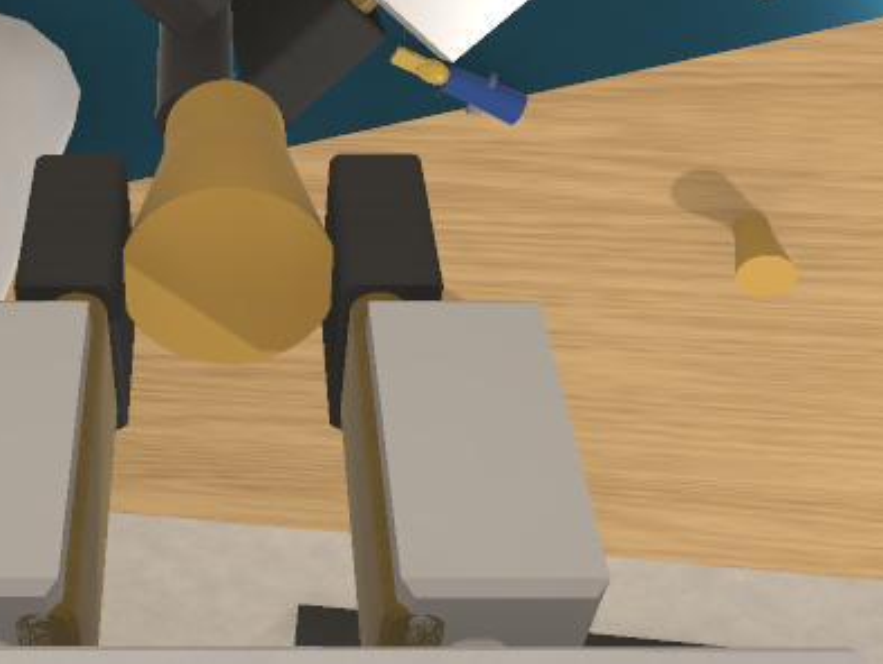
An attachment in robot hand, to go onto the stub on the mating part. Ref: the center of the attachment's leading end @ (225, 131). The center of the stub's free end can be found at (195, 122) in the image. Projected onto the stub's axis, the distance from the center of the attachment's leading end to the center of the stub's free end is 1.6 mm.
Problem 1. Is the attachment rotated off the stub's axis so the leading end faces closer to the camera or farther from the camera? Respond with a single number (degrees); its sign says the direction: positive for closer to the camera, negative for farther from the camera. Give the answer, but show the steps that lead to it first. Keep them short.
If it were straight, the attachment would be seen about 43° from end-on
It's seen about 31° from end-on
Its back end leans 43 - 31 = 12° closer to the camera, so its leading end points farther from the camera
=> -12

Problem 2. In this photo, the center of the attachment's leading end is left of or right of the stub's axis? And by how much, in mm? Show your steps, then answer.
Leading end at (225, 131), stub at (195, 122)
Gap along the axis ≈ 1.6 mm
Pushed straight on, it lands at (224, 122)
Its miss has a component of 29.2 px right
Scale that way ≈ 8.05 px/mm
Offset = 29.2 / 8.05 = 3.6 mm
=> right, 3.6 mm

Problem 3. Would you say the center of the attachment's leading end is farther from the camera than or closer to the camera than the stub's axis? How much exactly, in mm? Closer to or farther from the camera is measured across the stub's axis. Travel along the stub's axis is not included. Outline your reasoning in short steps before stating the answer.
Leading end at (225, 131), stub at (195, 122)
Gap along the axis ≈ 1.6 mm
Pushed straight on, it lands at (224, 122)
Its miss has a component of 0.8 px farther from the camera
Scale that way ≈ 5.97 px/mm
Offset = 0.8 / 5.97 = 0.1 mm
=> farther, 0.1 mm

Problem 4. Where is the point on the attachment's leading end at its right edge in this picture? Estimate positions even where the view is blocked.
(284, 130)

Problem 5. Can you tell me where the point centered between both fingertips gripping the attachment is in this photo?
(228, 230)

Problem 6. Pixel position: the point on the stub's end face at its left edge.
(155, 122)
